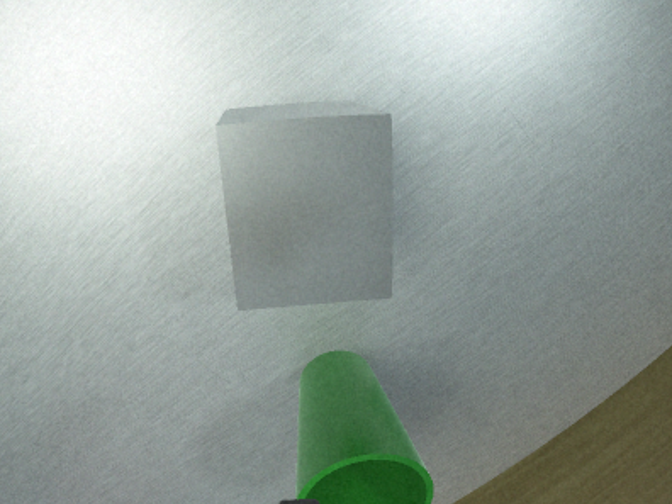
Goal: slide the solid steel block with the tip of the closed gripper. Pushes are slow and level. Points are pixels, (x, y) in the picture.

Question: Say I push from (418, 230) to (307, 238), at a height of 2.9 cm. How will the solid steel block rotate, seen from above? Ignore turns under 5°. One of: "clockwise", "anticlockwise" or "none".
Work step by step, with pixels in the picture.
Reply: In the picture, it goes mostly left.
The center of mass is at (300, 190). Projected to the push's height, it's at (298, 184).
The push's line passes below the center of mass.
Pushing left, below the center of mass, turns it clockwise.
Answer: clockwise
